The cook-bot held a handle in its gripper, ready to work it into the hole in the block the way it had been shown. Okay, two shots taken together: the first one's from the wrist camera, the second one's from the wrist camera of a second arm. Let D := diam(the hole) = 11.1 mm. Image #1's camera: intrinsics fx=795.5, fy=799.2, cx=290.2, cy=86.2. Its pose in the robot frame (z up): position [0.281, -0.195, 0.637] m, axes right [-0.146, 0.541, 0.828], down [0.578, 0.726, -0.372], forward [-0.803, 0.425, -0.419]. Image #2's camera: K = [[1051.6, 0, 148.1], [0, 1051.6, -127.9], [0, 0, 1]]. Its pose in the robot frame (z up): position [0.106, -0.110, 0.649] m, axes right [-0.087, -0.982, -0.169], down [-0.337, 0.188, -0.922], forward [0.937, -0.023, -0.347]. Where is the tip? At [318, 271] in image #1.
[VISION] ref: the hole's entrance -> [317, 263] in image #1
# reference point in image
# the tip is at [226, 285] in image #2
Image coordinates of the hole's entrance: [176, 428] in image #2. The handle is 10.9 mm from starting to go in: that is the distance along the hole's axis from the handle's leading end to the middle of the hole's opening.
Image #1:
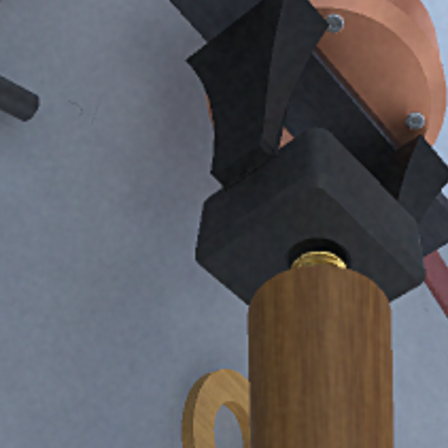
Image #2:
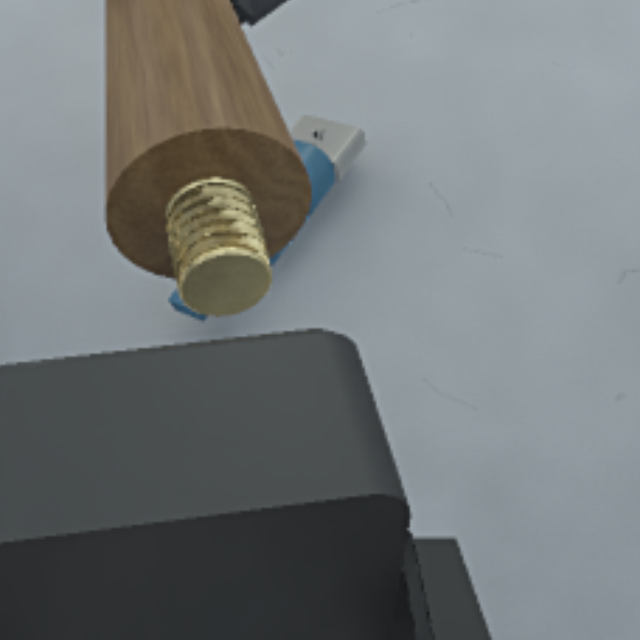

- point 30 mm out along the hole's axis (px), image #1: [319, 401]
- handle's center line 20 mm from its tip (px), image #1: [320, 368]
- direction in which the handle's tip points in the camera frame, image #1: [0.01, -0.51, 0.86]
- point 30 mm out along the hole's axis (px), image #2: [142, 190]
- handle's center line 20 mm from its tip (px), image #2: [195, 145]
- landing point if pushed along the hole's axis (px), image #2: [247, 383]
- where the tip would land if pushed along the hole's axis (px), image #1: [317, 228]
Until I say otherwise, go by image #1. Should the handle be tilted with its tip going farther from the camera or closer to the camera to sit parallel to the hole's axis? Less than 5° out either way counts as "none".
none
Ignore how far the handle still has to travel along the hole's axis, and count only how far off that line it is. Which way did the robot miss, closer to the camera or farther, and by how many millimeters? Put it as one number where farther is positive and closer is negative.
-8.5 mm
